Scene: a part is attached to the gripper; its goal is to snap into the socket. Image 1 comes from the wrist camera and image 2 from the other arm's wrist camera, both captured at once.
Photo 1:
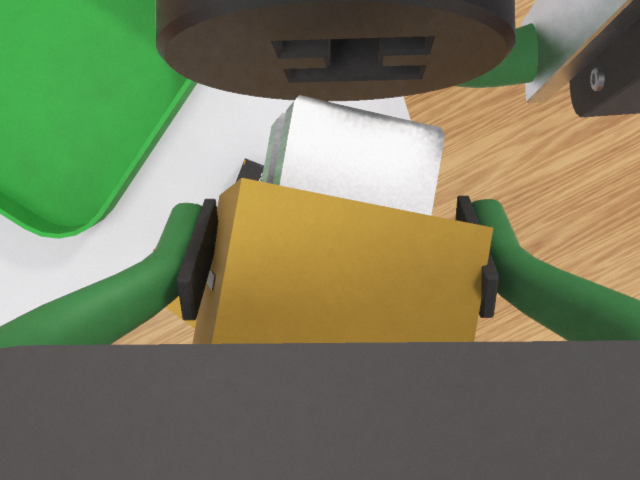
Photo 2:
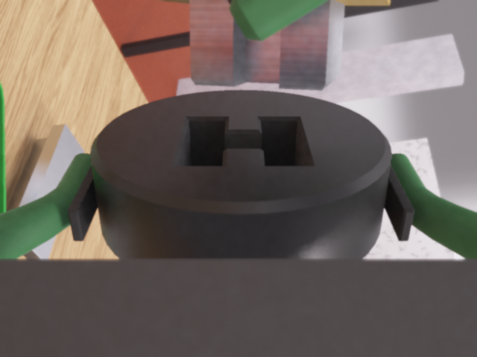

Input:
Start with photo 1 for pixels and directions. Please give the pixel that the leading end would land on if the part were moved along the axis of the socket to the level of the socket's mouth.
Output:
[351, 52]
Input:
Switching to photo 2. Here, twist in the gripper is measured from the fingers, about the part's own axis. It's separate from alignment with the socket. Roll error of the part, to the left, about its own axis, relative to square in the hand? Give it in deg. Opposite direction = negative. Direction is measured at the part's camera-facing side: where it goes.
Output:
+14
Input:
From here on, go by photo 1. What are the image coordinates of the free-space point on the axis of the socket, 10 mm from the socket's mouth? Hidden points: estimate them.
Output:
[354, 112]
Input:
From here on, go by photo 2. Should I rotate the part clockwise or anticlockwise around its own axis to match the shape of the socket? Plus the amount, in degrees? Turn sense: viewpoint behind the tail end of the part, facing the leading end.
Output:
16 degrees anticlockwise
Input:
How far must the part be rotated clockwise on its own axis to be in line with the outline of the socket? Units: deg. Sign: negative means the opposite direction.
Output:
-16
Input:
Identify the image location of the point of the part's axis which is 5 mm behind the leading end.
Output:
[271, 57]
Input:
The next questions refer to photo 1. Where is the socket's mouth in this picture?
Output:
[353, 62]
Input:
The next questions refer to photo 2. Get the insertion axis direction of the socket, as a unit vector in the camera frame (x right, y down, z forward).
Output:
[0.00, 0.89, 0.46]
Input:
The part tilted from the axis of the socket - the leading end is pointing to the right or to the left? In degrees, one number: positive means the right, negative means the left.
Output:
0
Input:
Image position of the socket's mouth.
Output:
[243, 138]
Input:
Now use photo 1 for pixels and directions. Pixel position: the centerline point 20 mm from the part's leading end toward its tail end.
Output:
[334, 227]
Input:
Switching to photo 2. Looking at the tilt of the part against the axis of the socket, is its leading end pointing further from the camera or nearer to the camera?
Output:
nearer
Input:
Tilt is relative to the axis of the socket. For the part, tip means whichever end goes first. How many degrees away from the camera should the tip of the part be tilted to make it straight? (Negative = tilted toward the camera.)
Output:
11°
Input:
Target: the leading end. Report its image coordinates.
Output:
[271, 81]
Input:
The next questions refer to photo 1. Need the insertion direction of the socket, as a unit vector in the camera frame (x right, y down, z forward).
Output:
[-0.01, -1.00, 0.03]
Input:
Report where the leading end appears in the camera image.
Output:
[352, 123]
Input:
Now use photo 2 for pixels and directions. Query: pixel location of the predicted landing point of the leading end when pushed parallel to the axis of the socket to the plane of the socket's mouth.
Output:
[269, 138]
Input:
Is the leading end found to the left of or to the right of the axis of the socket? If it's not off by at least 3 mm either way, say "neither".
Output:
right
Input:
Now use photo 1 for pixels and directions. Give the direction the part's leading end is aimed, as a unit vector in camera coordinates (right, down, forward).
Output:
[0.17, -0.98, 0.03]
